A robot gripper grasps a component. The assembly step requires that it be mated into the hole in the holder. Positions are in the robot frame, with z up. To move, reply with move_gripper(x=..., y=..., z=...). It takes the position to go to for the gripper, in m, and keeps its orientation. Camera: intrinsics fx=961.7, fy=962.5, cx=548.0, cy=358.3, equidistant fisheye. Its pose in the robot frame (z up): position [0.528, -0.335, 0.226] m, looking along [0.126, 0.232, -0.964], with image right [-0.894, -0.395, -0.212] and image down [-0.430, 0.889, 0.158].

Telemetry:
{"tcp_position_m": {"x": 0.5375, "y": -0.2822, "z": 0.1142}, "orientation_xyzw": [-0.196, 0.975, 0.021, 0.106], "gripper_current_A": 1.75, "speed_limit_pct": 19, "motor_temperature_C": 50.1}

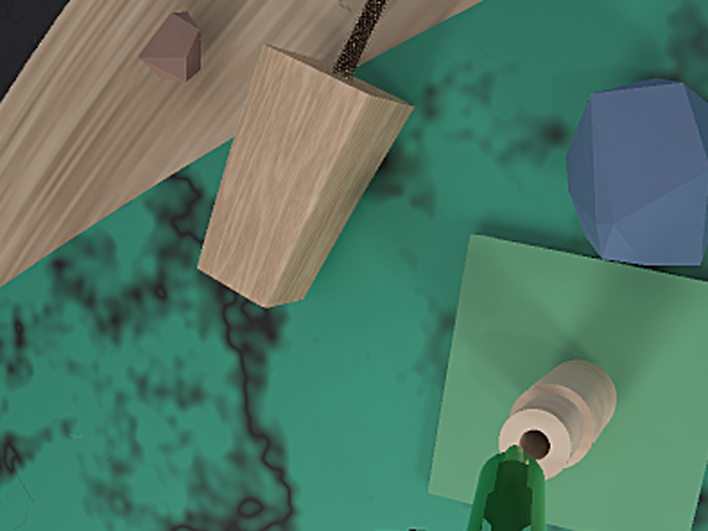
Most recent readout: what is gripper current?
1.75 A
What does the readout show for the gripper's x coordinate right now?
0.5375
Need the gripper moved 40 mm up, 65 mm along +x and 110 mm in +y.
move_gripper(x=0.6025, y=-0.1722, z=0.1542)
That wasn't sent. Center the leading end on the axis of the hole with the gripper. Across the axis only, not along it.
move_gripper(x=0.5368, y=-0.2803, z=0.1142)
